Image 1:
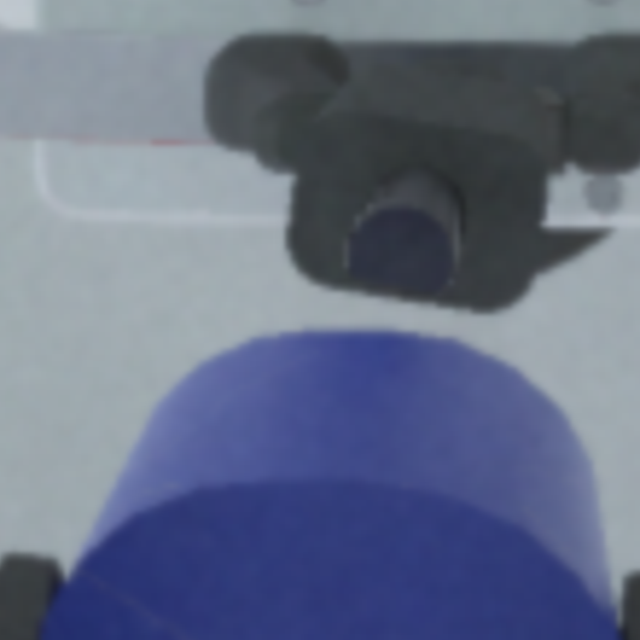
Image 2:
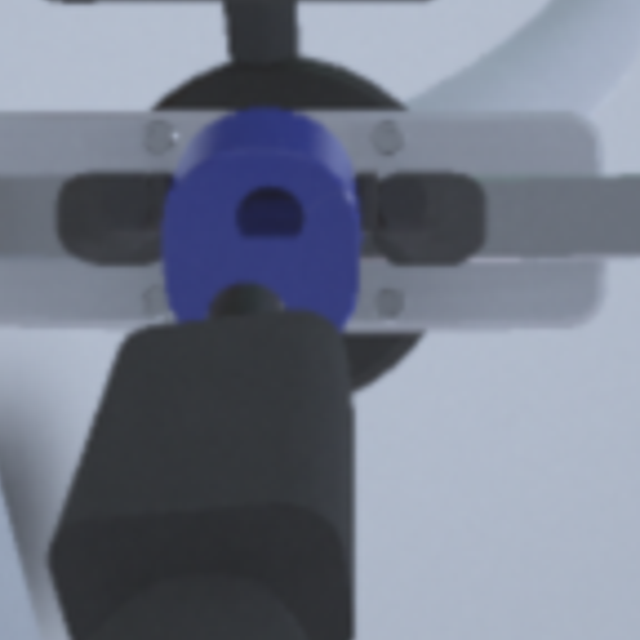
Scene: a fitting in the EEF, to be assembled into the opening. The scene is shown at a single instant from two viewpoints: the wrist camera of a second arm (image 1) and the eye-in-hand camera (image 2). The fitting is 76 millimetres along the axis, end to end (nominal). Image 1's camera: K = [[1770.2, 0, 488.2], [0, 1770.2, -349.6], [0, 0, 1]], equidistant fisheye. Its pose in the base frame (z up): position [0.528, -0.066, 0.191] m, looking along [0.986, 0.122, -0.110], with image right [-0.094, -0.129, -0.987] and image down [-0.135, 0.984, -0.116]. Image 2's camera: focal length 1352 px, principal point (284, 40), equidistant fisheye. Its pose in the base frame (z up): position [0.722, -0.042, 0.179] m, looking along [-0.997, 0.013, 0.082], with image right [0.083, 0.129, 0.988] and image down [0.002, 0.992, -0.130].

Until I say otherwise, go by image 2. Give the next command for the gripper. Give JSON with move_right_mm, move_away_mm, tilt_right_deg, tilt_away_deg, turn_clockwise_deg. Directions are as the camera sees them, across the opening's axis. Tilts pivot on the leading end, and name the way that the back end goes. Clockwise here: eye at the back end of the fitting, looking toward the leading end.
{"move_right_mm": 1.2, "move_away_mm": 1.4, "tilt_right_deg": 2, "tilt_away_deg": -3, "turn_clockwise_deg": 9}
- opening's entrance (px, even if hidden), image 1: (340, 481)
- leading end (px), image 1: (400, 257)
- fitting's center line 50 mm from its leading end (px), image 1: (450, 121)
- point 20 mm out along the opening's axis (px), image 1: (371, 330)
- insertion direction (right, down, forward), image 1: [0.00, -0.05, -1.00]
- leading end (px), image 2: (247, 316)
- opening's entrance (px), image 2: (269, 218)
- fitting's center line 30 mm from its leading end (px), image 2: (212, 536)
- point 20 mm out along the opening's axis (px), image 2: (264, 293)
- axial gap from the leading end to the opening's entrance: 28.7 mm
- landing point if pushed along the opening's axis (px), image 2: (258, 204)
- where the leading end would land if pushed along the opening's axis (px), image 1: (367, 450)
